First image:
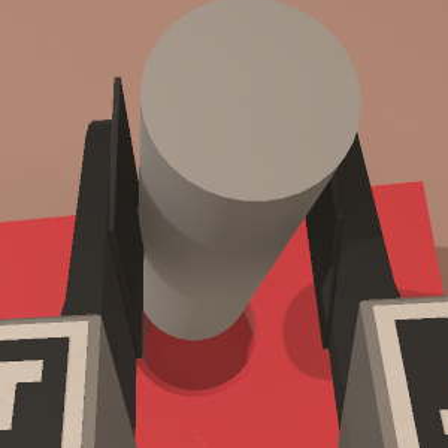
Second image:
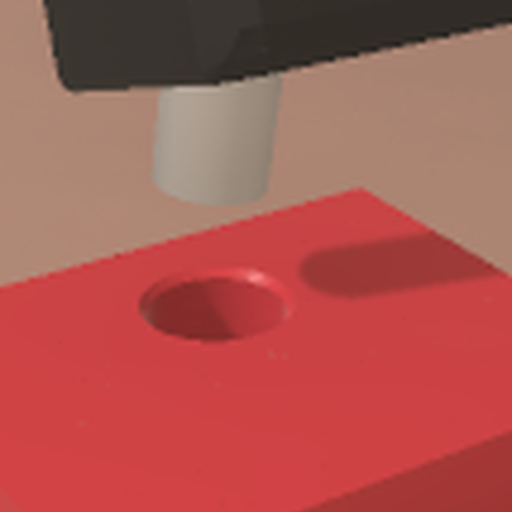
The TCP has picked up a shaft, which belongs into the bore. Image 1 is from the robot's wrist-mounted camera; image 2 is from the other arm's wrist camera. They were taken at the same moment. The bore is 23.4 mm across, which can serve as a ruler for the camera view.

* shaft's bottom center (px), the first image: (193, 284)
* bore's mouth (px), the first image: (195, 327)
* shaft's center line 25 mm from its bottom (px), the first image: (204, 247)
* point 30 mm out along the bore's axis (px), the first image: (185, 285)
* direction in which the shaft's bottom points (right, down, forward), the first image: [-0.05, 0.28, 0.96]
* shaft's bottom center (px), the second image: (209, 180)
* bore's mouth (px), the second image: (216, 302)
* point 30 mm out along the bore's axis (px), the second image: (212, 134)
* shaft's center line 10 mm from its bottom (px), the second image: (216, 123)
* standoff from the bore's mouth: 20.9 mm
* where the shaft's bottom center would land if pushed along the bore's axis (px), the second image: (212, 295)
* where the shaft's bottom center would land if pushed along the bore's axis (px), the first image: (198, 313)
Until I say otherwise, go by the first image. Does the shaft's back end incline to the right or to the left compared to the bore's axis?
right
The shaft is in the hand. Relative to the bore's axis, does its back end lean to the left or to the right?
right
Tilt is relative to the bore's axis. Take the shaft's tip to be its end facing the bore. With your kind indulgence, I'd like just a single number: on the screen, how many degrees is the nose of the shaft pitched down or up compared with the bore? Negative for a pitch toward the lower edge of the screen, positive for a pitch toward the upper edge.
+3°
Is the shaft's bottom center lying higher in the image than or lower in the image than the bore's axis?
higher
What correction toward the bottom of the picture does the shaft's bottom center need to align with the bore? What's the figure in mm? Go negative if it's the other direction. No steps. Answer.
2.7
